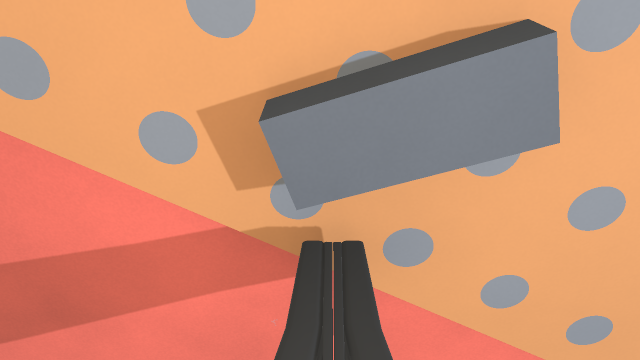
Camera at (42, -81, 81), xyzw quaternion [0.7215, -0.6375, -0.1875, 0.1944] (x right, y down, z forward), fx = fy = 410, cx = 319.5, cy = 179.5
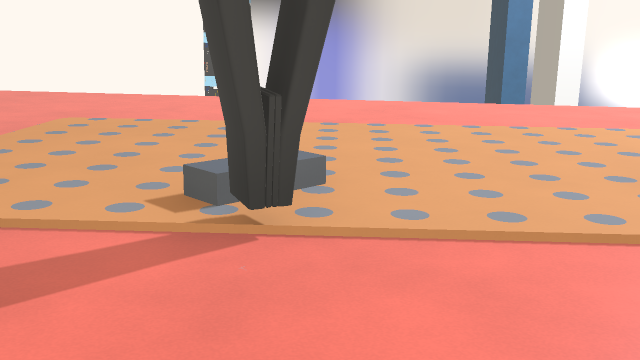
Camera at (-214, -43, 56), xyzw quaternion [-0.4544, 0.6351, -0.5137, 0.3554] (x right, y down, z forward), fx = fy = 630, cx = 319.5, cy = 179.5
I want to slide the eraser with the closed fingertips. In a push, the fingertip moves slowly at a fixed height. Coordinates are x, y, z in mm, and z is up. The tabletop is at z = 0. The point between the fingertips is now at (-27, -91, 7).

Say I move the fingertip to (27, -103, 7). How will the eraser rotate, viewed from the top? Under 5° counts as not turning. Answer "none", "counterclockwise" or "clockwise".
clockwise

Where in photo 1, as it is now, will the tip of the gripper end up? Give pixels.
(443, 51)
